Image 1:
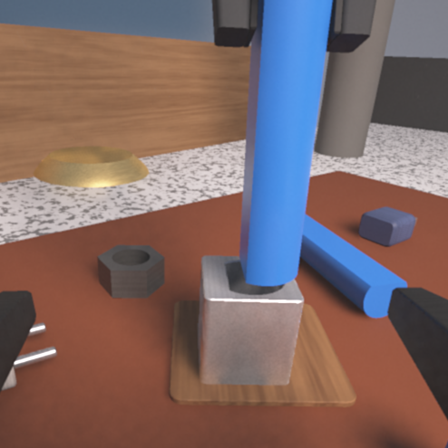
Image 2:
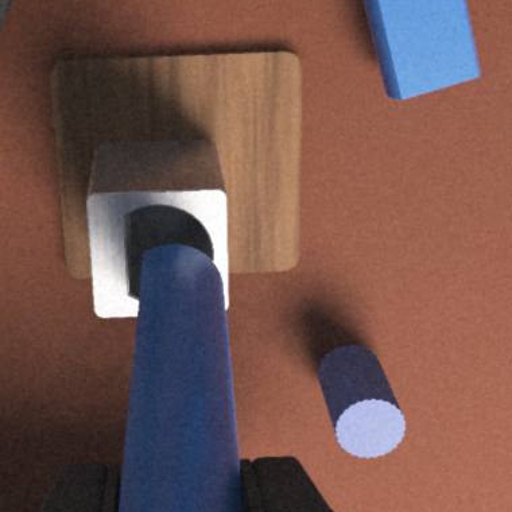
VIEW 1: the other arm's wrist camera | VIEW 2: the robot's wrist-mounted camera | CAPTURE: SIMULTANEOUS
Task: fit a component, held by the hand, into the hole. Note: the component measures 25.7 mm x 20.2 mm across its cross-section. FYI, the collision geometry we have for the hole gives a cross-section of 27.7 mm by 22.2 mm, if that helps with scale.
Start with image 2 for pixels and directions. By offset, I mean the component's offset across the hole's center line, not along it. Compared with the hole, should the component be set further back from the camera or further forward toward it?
Further forward
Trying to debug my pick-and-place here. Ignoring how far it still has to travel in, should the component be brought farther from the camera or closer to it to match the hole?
Closer
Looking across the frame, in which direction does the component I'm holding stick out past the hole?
To the right.
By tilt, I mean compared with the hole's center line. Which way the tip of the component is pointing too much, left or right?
It points too much to the right.
